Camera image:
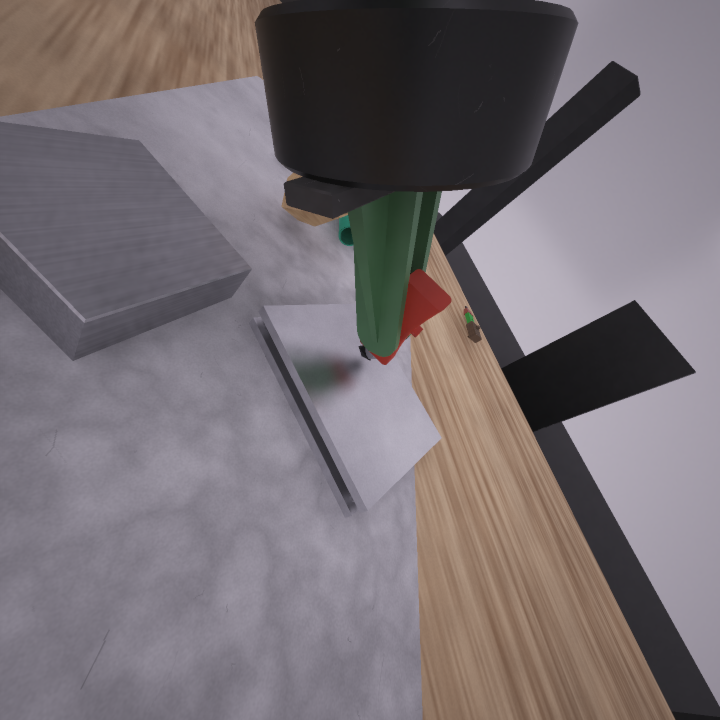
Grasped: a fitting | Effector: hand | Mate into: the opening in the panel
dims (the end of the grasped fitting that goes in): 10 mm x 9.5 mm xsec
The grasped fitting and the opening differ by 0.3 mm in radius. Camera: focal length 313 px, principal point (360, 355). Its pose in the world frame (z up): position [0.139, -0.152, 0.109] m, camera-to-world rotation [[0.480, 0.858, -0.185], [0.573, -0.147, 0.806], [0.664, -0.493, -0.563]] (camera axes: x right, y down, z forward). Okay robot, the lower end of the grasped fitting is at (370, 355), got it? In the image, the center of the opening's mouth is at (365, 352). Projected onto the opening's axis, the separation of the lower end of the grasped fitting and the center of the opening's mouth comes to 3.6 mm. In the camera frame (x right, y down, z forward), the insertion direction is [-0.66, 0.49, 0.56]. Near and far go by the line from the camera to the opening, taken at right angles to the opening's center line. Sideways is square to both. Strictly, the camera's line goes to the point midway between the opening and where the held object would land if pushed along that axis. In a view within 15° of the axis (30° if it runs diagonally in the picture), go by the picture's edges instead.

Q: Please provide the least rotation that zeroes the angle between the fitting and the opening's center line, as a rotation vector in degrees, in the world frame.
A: [-21, 3, 0]
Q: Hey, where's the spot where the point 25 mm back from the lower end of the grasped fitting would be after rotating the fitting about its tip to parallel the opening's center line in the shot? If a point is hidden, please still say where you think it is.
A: (404, 330)
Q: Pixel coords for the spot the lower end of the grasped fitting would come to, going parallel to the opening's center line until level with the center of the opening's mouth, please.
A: (365, 358)
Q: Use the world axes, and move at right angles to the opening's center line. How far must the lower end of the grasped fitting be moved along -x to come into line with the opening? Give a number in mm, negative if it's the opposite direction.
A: +3.8
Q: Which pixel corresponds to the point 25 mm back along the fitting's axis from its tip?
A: (391, 331)
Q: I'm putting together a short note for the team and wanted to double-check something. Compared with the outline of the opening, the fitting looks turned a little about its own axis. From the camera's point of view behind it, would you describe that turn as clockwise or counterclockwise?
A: Counterclockwise
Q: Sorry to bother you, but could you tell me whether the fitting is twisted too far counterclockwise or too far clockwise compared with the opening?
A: Counterclockwise
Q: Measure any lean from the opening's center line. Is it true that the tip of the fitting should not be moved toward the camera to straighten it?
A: No
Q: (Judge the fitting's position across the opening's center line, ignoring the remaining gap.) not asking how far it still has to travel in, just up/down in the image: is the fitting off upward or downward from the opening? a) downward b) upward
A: a
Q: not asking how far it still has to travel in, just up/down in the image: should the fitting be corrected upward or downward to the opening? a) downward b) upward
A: b
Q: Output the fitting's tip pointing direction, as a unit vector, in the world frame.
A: [0.06, 0.36, -0.93]
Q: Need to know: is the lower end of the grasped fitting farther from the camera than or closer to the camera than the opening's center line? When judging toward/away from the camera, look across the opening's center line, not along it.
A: closer
